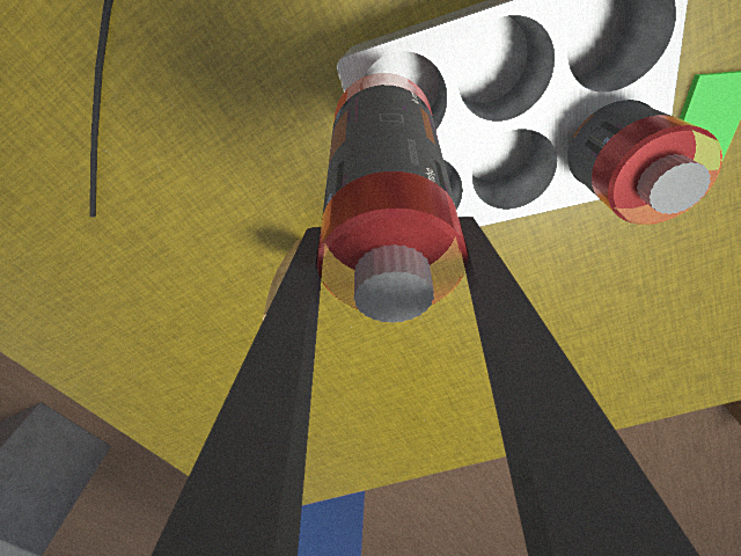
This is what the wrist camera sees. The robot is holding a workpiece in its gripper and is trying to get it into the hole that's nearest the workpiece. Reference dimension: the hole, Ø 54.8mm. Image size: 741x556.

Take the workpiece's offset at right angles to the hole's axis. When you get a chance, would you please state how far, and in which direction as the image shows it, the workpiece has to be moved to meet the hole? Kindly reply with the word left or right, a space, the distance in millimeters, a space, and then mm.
right 11.1 mm

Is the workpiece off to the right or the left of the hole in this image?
The left

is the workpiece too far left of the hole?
yes

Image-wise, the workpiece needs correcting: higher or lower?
Higher

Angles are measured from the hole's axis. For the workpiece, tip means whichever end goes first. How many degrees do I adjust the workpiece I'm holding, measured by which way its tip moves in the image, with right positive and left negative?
3.1°

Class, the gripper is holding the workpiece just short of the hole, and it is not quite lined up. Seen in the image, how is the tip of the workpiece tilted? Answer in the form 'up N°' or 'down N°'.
up 12.3°

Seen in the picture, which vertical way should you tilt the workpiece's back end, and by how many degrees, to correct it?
Up, 12.3°
